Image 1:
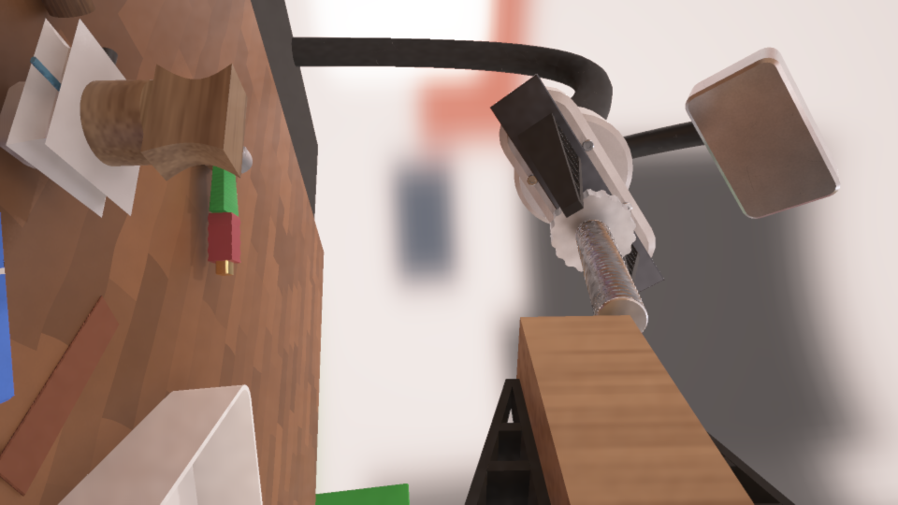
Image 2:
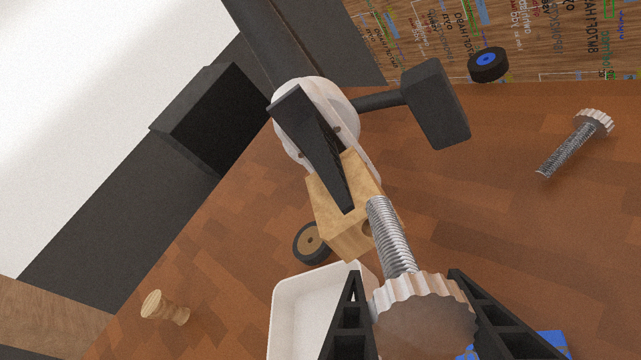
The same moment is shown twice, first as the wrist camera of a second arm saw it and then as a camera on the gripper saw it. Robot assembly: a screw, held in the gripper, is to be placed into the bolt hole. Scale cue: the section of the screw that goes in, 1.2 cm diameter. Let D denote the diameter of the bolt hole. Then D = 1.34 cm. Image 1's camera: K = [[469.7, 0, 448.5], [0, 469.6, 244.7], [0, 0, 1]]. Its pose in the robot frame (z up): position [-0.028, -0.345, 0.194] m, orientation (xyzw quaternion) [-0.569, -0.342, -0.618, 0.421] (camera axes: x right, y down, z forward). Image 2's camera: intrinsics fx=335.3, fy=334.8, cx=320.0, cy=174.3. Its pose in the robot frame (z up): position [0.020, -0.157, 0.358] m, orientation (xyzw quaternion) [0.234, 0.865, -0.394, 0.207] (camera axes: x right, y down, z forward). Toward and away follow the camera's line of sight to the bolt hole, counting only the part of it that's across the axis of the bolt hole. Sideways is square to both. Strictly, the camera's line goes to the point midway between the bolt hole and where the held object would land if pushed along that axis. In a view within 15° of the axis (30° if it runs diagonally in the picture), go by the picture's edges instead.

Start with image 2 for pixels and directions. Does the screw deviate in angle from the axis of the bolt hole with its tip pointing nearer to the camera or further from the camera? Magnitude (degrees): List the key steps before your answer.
If it were straight, the screw would be seen about 41° from end-on
It's seen about 32° from end-on
Its back end leans 41 - 32 = 9° nearer to the camera, so its tip points further from the camera
So: further, 9 degrees
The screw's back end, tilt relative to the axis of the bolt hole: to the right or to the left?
left
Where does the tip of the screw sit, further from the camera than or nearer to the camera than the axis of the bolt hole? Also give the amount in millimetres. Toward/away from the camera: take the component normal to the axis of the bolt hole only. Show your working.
Image 2: tip at (378, 205), bolt hole at (375, 226)
Image 1: tip at (621, 320), bolt hole at (574, 349)
Let g be the gap along the axis, d the offset away from image 2's camera, and s the offset to the right in image 2
s ≈ 5.5 mm
In image 2 it looks -7.6 mm out along the axis: 0.69 g + 0.72 d - 0.02 s = -7.6
In image 1 it looks 12.6 mm across the axis (right is positive): -0.97 d + 0.26 s = 12.6
Solving: g = 1.2 mm, d = -11.5 mm
So: nearer, 11.5 mm
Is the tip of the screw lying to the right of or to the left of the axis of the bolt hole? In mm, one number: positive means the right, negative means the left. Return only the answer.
5.5
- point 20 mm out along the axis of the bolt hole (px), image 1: (555, 304)
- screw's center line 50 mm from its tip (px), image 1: (596, 244)
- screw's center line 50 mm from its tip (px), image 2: (406, 286)
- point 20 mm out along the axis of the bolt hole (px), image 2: (390, 256)
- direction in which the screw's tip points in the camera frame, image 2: [-0.02, -0.42, 0.91]
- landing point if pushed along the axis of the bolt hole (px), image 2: (377, 204)
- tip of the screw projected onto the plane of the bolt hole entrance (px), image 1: (623, 323)
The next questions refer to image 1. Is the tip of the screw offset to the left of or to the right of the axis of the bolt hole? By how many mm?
right, 12.7 mm
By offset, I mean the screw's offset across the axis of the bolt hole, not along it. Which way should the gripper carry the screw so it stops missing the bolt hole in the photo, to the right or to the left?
It should carry it to the left.
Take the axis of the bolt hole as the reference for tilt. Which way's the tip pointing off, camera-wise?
Toward the camera.
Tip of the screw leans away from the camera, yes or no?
No
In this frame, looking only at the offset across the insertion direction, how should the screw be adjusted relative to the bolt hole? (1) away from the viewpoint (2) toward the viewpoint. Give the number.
1
